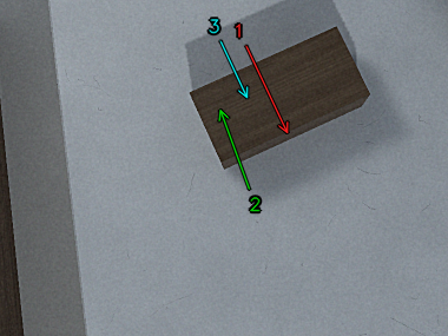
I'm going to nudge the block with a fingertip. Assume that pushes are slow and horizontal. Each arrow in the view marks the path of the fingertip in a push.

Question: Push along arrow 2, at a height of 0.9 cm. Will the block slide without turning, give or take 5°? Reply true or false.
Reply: false

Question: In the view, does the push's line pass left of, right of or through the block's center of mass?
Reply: Left of it

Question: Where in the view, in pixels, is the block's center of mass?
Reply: (278, 99)

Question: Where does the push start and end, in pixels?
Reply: From (249, 189) to (220, 110)
